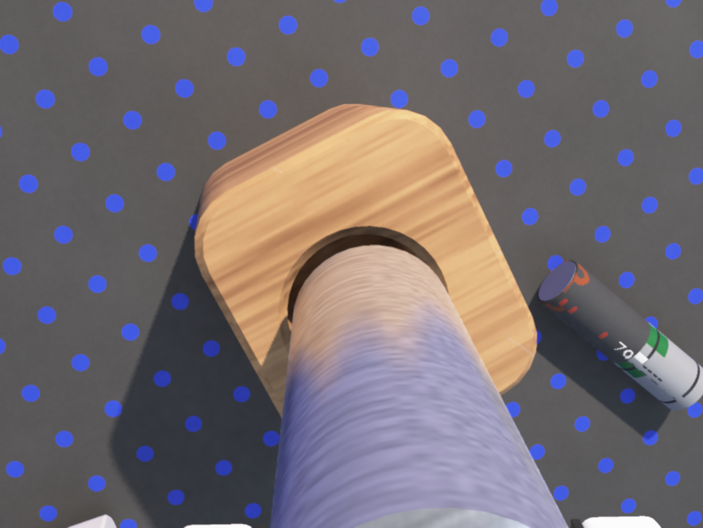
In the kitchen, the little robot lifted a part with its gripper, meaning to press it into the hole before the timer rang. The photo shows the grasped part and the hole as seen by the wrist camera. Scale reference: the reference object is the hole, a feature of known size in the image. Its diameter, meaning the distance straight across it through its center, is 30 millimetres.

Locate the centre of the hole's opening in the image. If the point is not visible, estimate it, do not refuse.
(365, 311)
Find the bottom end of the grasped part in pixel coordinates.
(372, 323)
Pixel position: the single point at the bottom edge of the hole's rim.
(364, 385)
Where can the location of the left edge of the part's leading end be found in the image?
(292, 322)
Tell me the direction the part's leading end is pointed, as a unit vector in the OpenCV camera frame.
[0.00, -0.22, 0.98]
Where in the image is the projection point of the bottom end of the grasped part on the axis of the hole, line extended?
(372, 323)
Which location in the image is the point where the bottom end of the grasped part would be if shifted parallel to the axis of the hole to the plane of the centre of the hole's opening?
(364, 311)
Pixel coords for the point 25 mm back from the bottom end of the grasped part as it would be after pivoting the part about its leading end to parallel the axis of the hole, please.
(400, 366)
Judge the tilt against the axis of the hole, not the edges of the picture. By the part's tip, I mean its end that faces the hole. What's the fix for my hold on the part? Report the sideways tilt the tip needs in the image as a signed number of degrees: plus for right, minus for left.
-7°
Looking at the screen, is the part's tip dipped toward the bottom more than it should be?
No
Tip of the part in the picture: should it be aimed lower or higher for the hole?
lower
